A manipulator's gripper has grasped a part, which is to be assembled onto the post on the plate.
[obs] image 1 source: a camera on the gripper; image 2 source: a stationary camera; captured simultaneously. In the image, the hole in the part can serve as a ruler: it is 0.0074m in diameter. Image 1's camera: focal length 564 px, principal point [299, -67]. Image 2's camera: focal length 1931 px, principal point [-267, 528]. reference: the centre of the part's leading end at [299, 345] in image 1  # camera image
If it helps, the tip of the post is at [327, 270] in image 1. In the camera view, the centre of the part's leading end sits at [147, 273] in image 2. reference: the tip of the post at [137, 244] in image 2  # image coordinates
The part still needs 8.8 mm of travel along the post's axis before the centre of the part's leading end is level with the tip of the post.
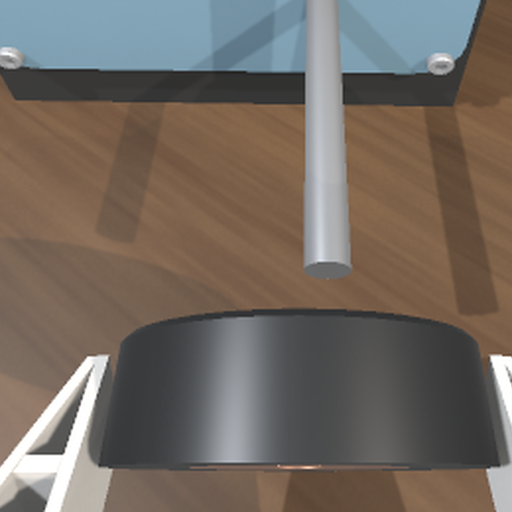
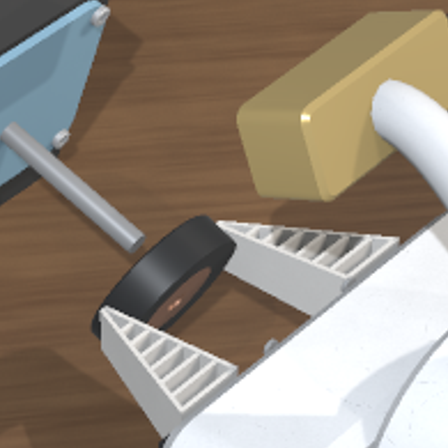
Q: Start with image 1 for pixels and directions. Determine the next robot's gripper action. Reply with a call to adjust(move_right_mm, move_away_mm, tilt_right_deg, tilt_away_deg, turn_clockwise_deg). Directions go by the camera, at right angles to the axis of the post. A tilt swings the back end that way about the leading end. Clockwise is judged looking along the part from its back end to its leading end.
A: adjust(4.1, -2.0, -1, -5, 0)
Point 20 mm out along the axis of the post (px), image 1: [331, 452]
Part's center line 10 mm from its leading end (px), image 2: [171, 296]
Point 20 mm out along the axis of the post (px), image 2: [185, 286]
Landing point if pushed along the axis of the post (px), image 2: [126, 255]
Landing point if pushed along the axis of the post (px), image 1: [300, 275]
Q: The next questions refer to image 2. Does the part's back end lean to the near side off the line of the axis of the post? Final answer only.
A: No
